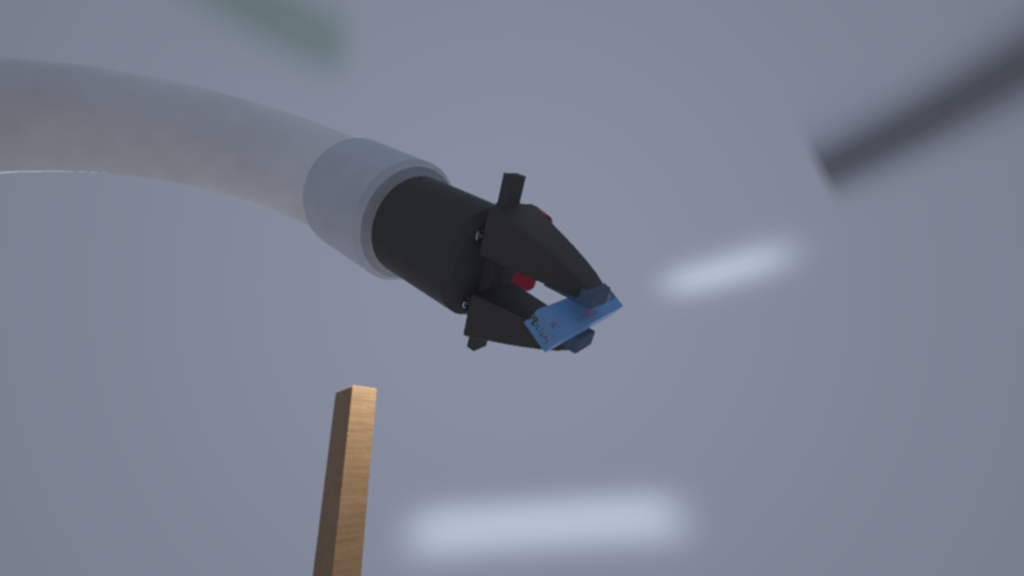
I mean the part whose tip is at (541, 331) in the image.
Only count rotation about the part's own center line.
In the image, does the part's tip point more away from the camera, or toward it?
Toward
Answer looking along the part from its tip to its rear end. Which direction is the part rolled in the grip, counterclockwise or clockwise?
Clockwise
